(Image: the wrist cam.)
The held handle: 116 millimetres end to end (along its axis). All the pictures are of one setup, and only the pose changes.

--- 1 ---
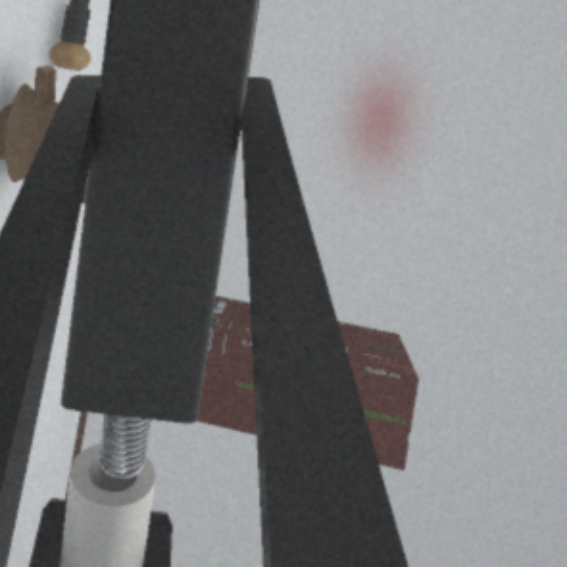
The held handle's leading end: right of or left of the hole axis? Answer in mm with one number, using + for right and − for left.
1
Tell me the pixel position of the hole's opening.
x=113, y=472

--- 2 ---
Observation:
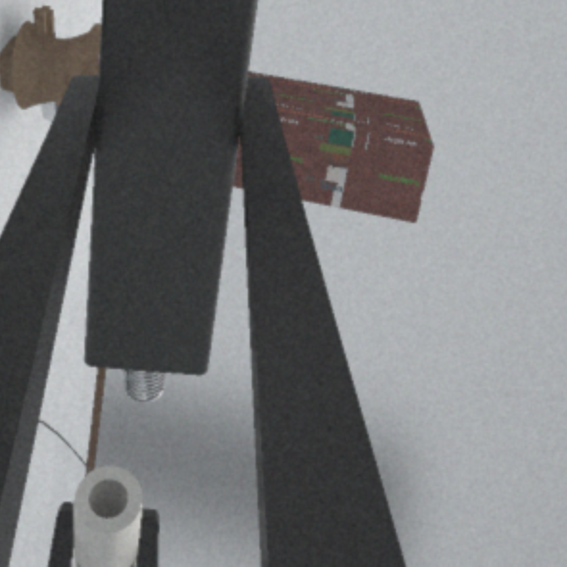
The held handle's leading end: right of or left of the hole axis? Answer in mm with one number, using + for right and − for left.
7
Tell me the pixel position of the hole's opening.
x=108, y=498

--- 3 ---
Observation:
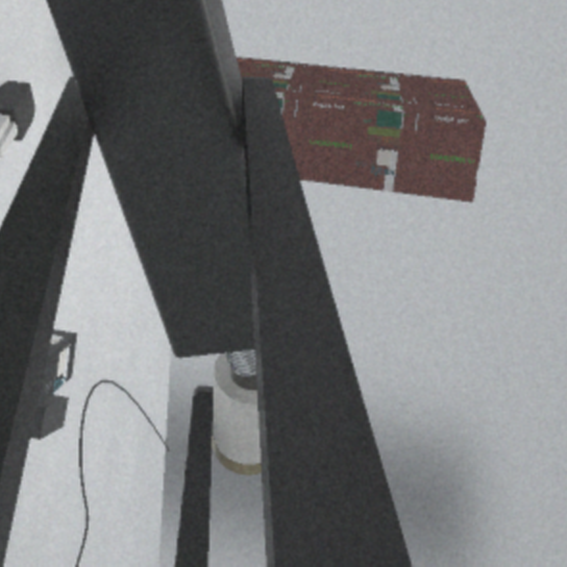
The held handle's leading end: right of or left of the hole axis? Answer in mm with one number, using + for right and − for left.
-1
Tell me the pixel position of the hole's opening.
x=251, y=371

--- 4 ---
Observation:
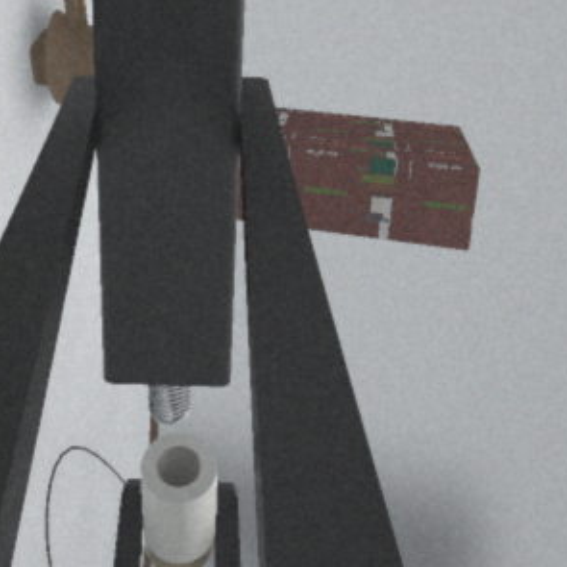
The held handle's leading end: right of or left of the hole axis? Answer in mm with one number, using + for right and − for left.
-2
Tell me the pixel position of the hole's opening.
x=178, y=466

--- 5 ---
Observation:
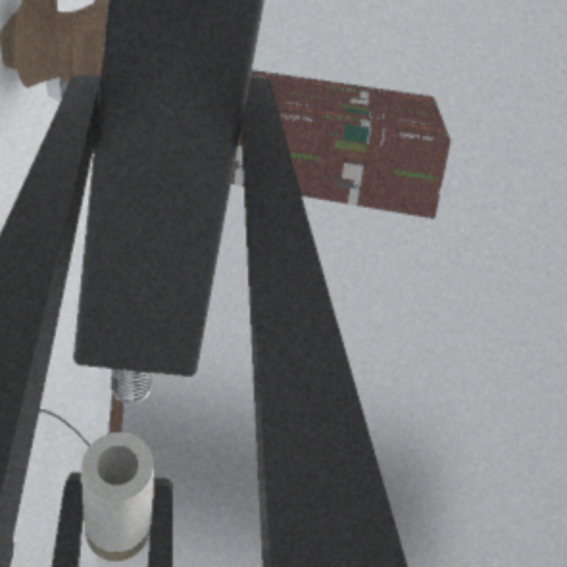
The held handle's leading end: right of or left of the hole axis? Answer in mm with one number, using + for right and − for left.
3
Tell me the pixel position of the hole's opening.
x=117, y=465

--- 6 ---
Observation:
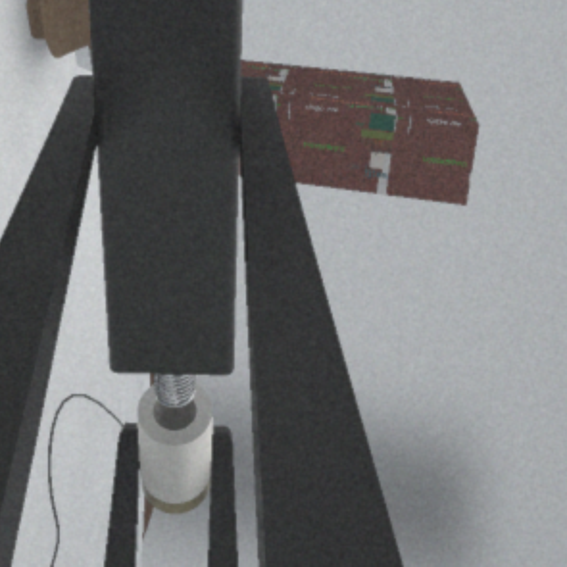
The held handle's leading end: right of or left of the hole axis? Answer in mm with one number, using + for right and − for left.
0
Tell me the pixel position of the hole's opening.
x=174, y=410

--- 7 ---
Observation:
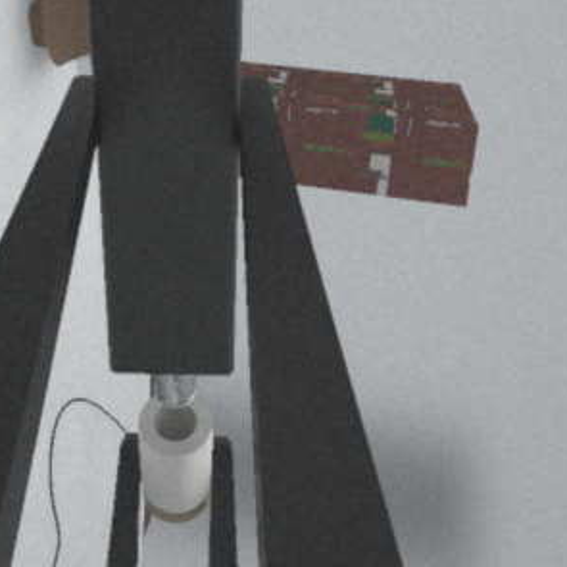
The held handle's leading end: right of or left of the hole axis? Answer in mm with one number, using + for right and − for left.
0
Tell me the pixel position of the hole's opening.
x=175, y=421

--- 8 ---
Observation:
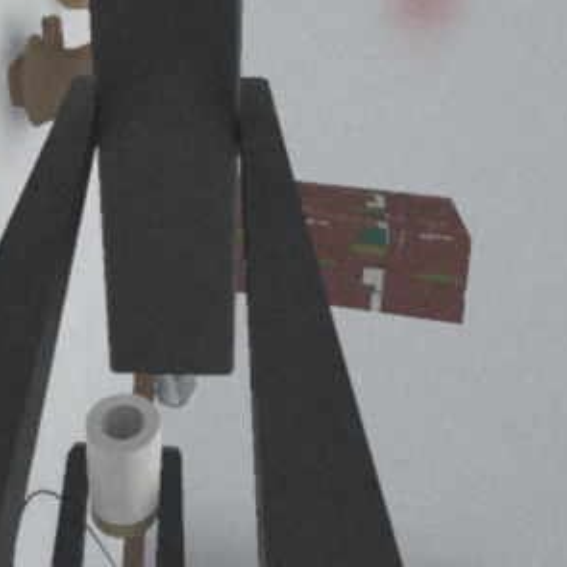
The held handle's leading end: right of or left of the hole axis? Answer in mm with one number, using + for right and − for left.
13
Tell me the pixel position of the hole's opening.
x=122, y=421
